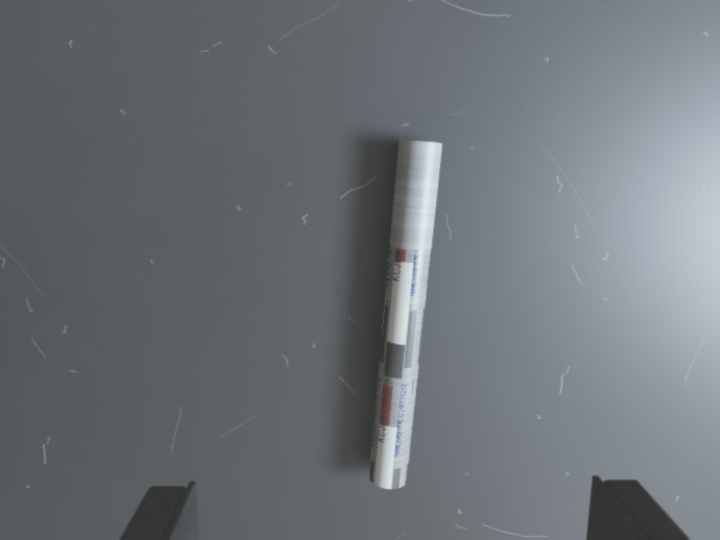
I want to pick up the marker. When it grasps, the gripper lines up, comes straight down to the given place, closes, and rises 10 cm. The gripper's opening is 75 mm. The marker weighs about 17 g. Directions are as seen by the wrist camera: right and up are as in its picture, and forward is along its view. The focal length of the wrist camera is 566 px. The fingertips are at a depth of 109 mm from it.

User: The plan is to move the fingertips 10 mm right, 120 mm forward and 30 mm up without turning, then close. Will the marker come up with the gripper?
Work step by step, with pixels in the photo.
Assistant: Open fingertips: (307, 313) and (492, 312)
Their height above the table: 6 mm
Way in: clear.
The fingers overlap it by 10 mm from their tips.
Width at the pads: 16 mm
Once gripped, the pads press on it head-on.
Weight: about 17 g
Center of mass: (403, 319), 2 mm horizontally from the middle of where it's gripped
The pads can hold that.
Answer: Yes.

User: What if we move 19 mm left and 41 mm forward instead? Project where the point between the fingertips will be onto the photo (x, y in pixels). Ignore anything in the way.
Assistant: (315, 449)
